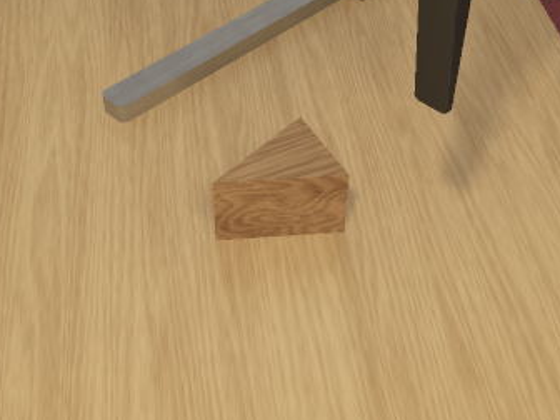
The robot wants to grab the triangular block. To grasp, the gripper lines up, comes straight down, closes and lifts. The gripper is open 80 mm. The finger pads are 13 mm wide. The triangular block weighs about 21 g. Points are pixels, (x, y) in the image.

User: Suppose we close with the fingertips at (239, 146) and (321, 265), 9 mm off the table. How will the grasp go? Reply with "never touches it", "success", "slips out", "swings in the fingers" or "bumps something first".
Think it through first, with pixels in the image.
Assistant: Way in: clear.
The fingers overlap it by 24 mm from their tips.
Width at the pads: 28 mm
Once gripped, the pads press on it about 20° from head-on.
Weight: about 21 g
Center of mass: (287, 186), 4 mm horizontally from the middle of where it's gripped
The pads can hold that.
Answer: success
